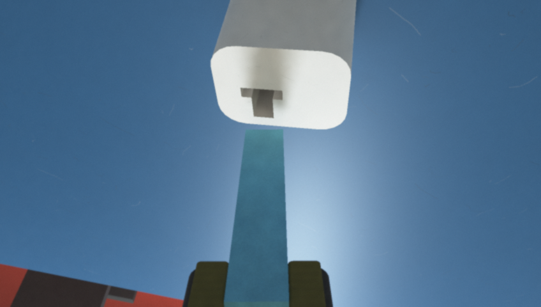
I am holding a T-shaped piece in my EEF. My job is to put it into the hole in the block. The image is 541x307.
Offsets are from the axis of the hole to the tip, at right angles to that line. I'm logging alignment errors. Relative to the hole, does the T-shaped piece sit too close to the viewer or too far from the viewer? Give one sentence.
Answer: It sits too far from the viewer.
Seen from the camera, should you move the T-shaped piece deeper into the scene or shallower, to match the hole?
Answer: Shallower
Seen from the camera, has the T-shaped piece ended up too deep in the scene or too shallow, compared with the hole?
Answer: Too deep
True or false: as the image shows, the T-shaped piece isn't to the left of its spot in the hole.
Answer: True
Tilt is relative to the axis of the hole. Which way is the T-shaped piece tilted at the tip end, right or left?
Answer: Left
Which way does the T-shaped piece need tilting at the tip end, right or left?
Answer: Right
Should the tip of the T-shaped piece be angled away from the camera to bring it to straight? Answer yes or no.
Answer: no
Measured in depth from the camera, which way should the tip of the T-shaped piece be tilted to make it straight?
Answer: Toward the camera
